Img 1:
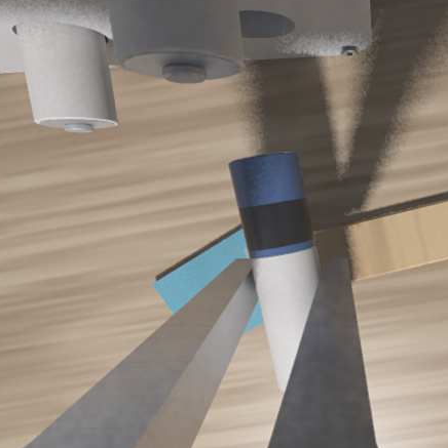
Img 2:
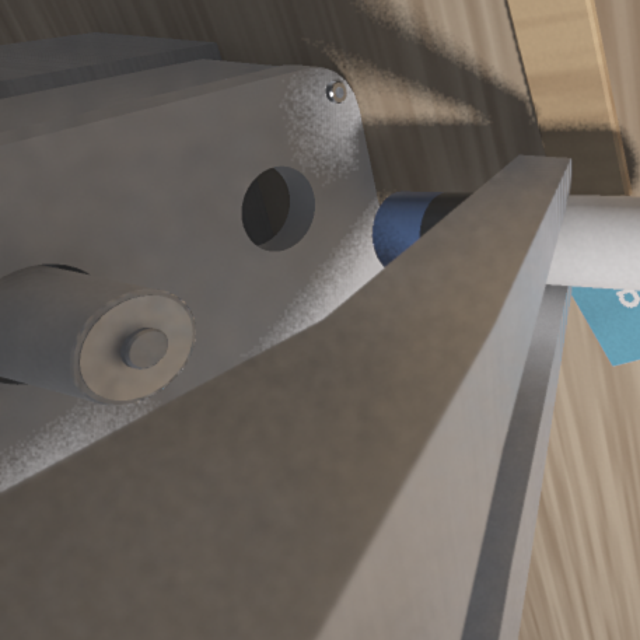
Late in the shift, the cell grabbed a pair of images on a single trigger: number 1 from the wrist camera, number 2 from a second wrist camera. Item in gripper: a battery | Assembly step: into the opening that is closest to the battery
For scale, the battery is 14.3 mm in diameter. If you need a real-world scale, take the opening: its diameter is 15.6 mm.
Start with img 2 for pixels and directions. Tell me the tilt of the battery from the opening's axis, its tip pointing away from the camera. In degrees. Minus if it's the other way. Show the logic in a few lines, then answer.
Tip at (401, 232)
30 mm back along its center line: (558, 239)
If it were straight, that would be at (561, 258)
The difference has a component of 4.4 px nearer to the camera
At about 2.52 px/mm, that's 4.4 / 2.52 = 1.7 mm
Its back end leans asin(1.7 / 30) = 3° that way, so its tip points further from the camera
Final answer: 3
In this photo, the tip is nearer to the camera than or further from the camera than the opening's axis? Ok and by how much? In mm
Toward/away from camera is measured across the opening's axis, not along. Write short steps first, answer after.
Img 2: tip at (401, 232), opening at (280, 209)
Img 1: tip at (263, 157), opening at (254, 25)
Let g be the gap along the axis, d the offset away from img 2's camera, and s the offset downward in img 2
s ≈ 0.7 mm
In img 2 it looks 18.0 mm out along the axis: 0.7 g + 0.71 d = 18.0
In img 1 it looks 23.9 mm out along the axis: 0.95 g + 0.29 d - 0.09 s = 23.9
Solving: g = 25.0 mm, d = 0.7 mm
Final answer: 0.7 mm further
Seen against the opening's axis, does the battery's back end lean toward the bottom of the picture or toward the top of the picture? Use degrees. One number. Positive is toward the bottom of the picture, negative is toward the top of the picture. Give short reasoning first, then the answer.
Tip at (401, 232)
30 mm back along its center line: (558, 239)
If it were straight, that would be at (561, 258)
The difference has a component of 18.2 px toward the top of the picture
At about 6.26 px/mm, that's 18.2 / 6.26 = 2.9 mm
Its back end leans asin(2.9 / 30) = 6° that way, so its tip points toward the bottom of the picture
Final answer: -6
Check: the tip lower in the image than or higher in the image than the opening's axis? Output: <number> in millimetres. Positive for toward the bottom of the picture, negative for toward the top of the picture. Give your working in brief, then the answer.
Tip at (401, 232), opening at (280, 209)
Gap along the axis ≈ 24.9 mm
Pushed straight in, it lands at (283, 213)
Its miss has a component of 4.1 px toward the bottom of the picture
Scale that way ≈ 5.53 px/mm
Offset = 4.1 / 5.53 = 0.7 mm
Final answer: 0.7
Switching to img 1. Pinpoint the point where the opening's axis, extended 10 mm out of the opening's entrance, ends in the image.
(260, 80)
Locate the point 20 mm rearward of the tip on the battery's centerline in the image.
(283, 252)
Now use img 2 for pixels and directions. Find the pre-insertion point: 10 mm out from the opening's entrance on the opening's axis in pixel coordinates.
(326, 216)
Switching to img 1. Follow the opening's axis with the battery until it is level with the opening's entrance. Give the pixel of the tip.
(250, 26)
